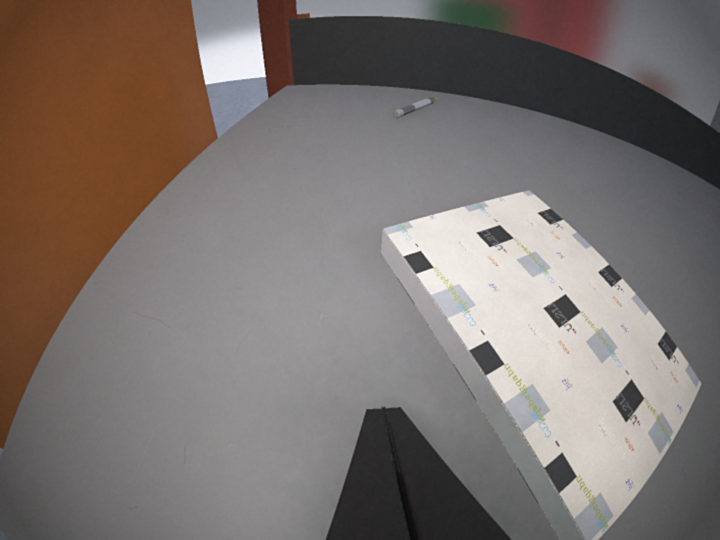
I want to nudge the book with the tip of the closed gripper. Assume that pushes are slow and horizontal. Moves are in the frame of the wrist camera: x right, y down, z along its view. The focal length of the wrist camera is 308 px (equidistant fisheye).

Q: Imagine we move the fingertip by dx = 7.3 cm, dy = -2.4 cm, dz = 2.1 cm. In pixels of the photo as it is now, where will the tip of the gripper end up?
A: [530, 340]

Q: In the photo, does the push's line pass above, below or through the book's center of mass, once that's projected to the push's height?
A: Through it

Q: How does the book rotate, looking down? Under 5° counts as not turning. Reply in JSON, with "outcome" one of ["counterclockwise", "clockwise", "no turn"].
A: {"outcome": "no turn"}

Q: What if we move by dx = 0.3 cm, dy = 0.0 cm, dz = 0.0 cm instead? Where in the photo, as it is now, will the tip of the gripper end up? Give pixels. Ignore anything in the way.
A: [391, 419]

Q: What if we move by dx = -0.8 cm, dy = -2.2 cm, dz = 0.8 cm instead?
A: [362, 361]

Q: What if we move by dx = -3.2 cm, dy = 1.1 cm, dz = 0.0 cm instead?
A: [302, 441]

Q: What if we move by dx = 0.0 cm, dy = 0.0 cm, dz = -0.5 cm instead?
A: [384, 426]

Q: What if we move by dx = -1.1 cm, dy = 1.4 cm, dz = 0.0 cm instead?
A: [355, 448]

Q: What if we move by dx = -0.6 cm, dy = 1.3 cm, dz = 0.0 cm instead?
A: [367, 448]
